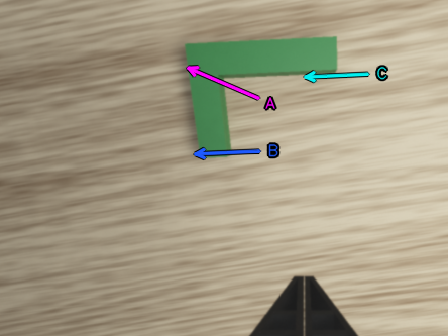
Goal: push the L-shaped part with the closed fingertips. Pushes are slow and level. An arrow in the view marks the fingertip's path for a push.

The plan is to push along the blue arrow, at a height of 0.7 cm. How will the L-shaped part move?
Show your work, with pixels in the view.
The push goes from (258, 151) to (195, 154).
In the view, it goes mostly left.
The center of mass is at (244, 80).
The push's line passes below the center of mass.
Pushing left, below the center of mass, turns it clockwise.
Answer: It slides, and turns clockwise by about 25° (seen from above).
